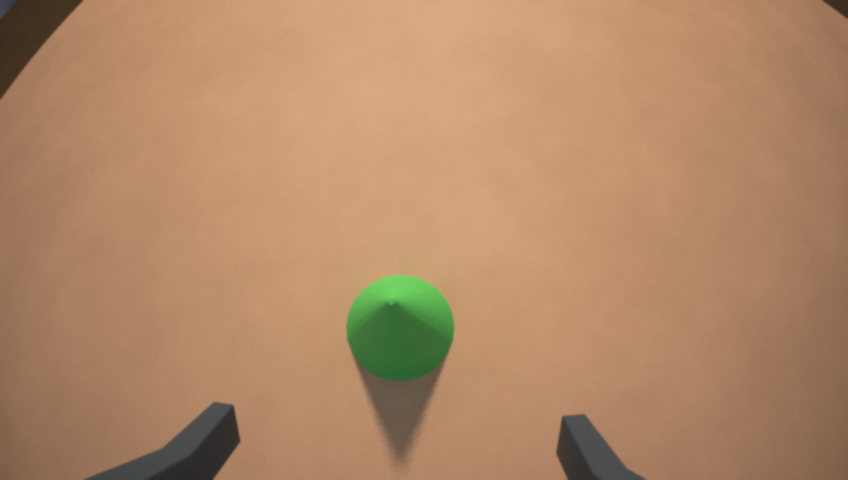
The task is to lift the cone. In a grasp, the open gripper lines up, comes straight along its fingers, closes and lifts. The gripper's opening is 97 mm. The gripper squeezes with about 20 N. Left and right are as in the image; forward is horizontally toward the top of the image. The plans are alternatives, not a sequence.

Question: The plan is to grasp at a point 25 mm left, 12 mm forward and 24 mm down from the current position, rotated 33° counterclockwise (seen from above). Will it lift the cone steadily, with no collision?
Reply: No

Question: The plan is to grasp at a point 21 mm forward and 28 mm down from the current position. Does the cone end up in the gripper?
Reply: No
